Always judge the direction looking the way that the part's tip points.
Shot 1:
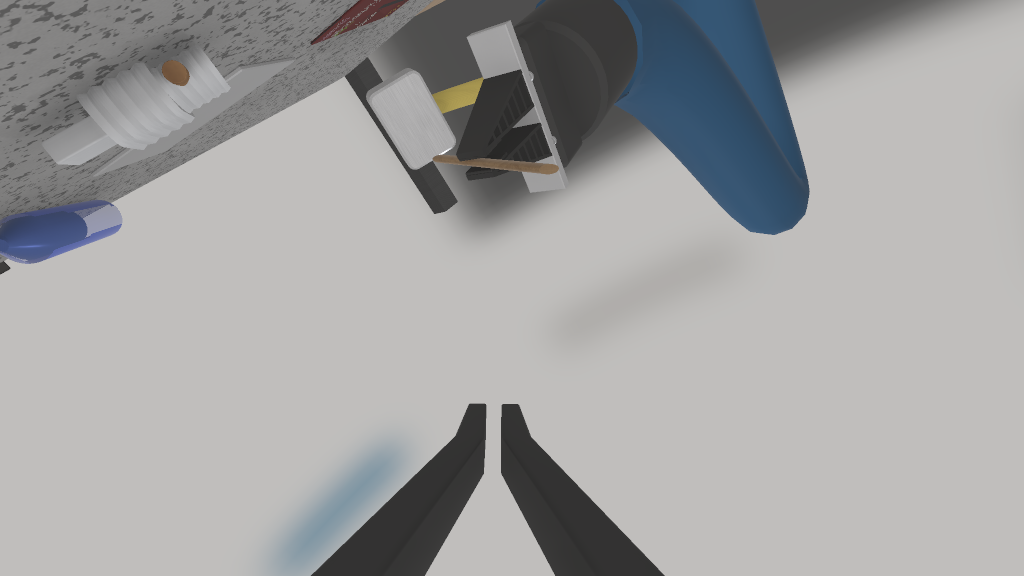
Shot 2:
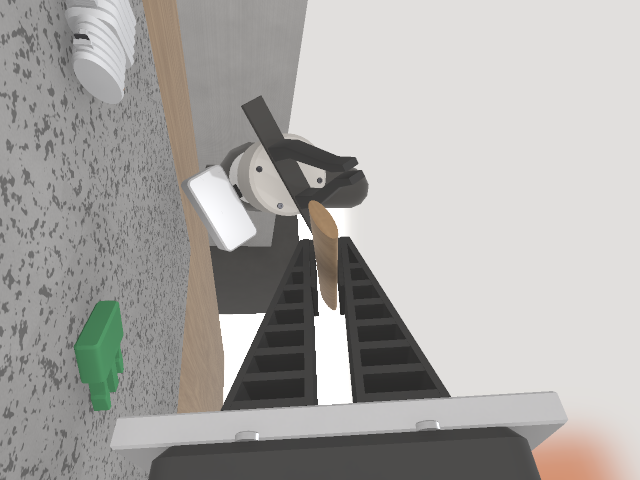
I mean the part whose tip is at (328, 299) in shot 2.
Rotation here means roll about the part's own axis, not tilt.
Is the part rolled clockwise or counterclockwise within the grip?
counterclockwise
